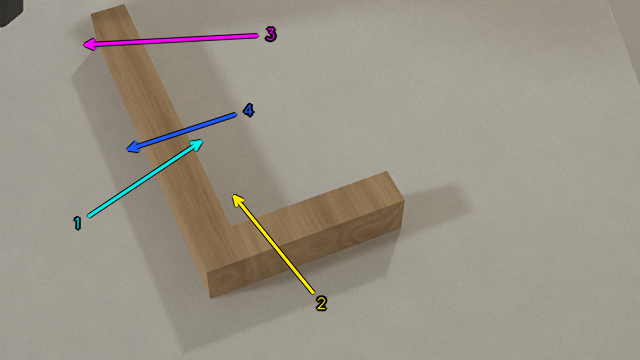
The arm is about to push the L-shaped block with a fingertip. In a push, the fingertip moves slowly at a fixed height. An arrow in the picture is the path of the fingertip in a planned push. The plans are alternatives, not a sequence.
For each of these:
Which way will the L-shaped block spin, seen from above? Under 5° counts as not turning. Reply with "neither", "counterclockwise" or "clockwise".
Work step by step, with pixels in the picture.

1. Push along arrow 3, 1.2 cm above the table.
Center of mass: (209, 165)
Path: (256, 35) to (85, 44)
Looking along the push, its line passes 6.3 cm right of the center of mass.
Pushing on the right turns it counterclockwise.
Answer: counterclockwise

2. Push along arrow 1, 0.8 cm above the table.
Center of mass: (209, 165)
Path: (89, 216) to (200, 141)
Looking along the push, its line passes 1.2 cm left of the center of mass.
Pushing on the left turns it clockwise.
Answer: clockwise
